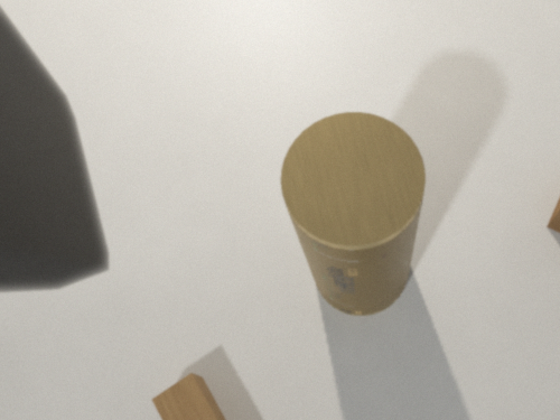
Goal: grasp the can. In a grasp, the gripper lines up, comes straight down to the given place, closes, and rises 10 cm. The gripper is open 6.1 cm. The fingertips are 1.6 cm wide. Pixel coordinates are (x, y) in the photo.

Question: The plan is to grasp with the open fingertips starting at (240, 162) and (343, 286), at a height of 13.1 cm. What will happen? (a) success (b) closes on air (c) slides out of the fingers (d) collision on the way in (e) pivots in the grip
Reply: c
